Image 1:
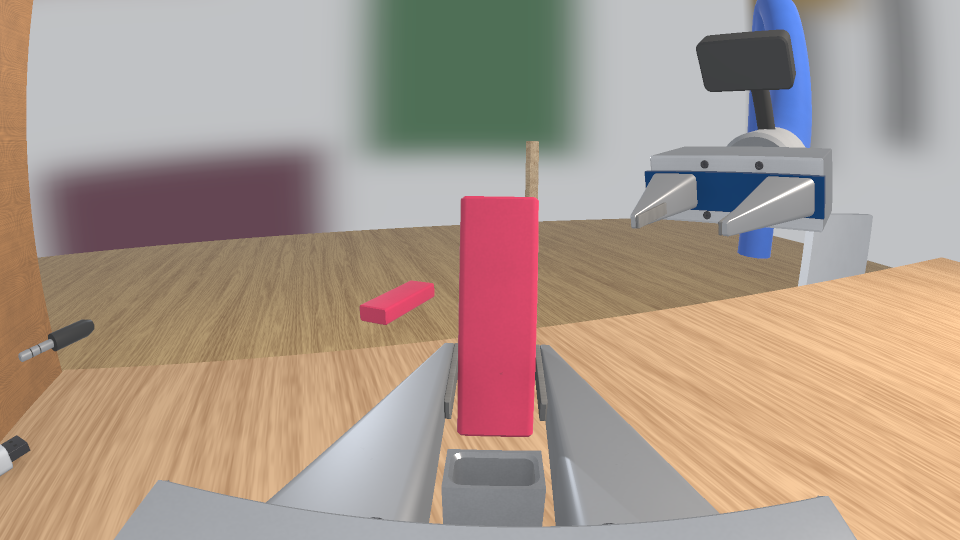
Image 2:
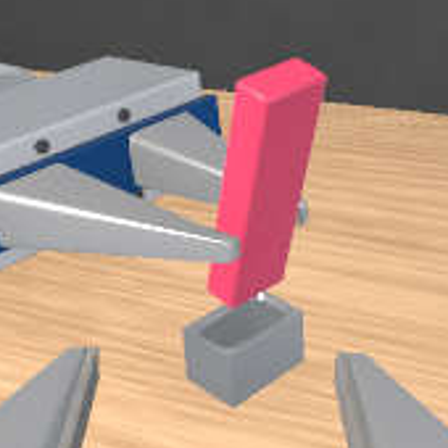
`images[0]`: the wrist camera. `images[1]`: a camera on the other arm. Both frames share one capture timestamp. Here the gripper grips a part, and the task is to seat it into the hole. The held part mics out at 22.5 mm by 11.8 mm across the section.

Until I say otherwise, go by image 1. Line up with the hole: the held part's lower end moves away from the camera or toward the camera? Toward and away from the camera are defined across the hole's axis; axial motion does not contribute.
toward

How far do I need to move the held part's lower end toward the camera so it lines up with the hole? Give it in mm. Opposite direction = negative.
+2

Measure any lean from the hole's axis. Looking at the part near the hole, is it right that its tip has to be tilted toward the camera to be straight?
No

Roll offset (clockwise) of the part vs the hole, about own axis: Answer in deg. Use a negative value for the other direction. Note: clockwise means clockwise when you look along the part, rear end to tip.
0

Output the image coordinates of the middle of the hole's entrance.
[494, 468]

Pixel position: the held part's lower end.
[495, 431]

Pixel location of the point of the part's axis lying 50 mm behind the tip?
[498, 267]

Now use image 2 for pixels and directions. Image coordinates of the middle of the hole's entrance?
[243, 319]

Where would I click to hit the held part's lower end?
[245, 284]

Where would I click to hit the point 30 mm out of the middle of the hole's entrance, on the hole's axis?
[238, 233]

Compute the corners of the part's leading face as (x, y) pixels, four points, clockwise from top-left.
[207, 289], [257, 261], [282, 279], [231, 309]

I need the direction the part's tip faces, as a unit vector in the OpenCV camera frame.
[-0.09, 0.78, 0.62]

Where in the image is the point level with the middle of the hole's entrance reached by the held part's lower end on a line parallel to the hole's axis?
[247, 321]

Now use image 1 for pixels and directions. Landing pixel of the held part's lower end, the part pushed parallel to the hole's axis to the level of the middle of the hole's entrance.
[494, 465]
